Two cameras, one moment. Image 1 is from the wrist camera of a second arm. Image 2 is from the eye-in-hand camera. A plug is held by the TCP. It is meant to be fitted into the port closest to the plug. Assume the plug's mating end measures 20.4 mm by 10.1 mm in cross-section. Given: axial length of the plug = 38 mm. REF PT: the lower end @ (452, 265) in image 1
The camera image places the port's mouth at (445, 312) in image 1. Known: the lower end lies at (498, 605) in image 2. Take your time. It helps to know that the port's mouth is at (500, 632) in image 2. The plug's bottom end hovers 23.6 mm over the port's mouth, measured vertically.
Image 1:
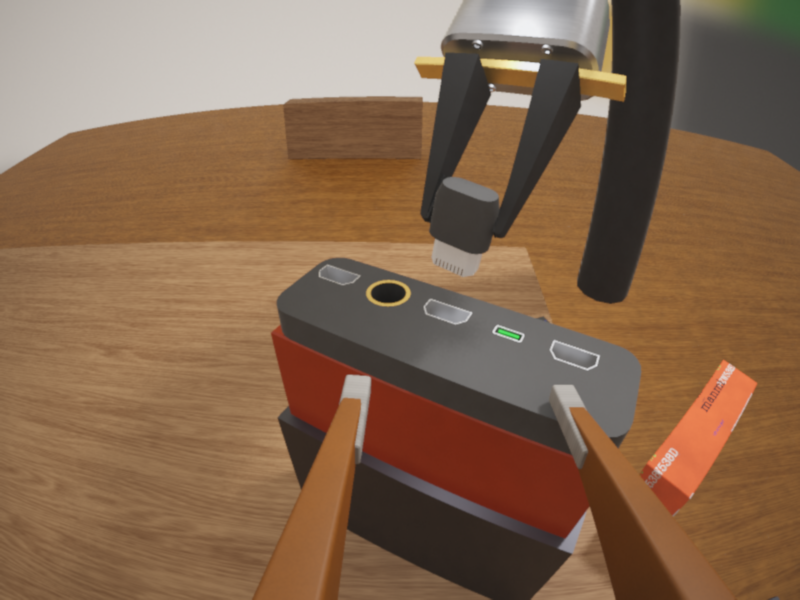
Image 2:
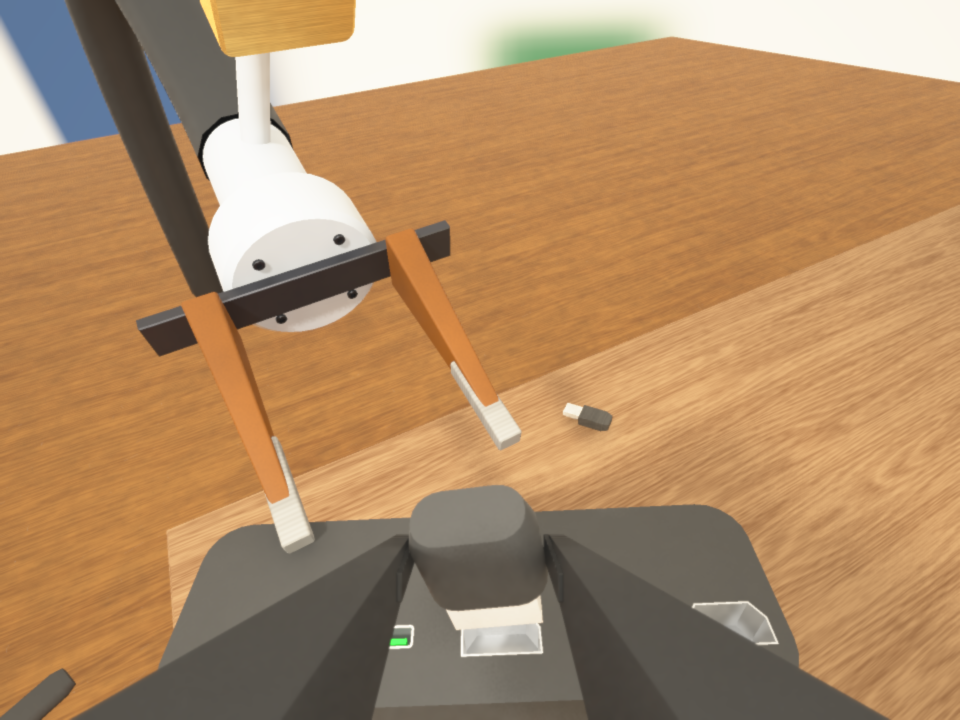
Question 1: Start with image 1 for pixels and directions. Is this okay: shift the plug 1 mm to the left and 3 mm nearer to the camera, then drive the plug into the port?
Not yet. Tilt the plug's rear end 7° to the left and 3° further from the camera, pivoting on its lower end. Then make that move, and guide it straight in.
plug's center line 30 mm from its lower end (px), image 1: (466, 205)
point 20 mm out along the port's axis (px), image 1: (448, 276)
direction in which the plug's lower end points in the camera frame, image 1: [-0.12, 0.75, 0.65]
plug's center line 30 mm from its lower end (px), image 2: (474, 536)
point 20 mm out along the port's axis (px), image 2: (498, 597)
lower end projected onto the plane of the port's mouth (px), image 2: (501, 647)
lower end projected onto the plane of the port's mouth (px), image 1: (449, 308)
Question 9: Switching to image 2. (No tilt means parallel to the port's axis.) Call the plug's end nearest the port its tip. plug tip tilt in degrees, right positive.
8
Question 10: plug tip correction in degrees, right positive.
-8
